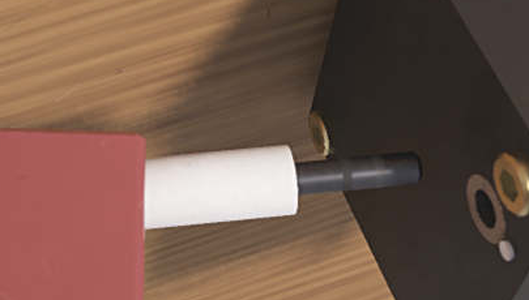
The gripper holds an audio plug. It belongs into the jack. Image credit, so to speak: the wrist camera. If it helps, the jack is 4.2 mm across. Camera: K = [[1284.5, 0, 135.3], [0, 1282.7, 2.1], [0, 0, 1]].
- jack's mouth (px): [485, 208]
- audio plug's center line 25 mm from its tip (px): [188, 189]
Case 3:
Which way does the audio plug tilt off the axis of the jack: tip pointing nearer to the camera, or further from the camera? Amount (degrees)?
nearer, 7.4°
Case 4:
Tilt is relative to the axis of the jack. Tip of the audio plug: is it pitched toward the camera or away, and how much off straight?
Toward, 7.4°
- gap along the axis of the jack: 3.7 mm
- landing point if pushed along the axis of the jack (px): [450, 158]
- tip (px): [419, 166]
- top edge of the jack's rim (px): [479, 189]
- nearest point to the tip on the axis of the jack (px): [453, 218]
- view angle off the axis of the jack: 65.2°
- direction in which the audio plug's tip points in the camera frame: [0.99, -0.09, 0.06]
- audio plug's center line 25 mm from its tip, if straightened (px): [200, 228]
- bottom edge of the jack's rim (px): [492, 228]
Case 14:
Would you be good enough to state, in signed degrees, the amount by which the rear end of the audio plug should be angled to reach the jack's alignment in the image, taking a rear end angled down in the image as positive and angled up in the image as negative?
+10.0°
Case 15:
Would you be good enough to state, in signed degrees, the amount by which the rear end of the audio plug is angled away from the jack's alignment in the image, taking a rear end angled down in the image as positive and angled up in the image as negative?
-10.0°
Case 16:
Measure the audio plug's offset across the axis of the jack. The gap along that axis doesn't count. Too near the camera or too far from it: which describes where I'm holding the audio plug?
Too far from it.
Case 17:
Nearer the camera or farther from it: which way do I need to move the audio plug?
Nearer the camera.
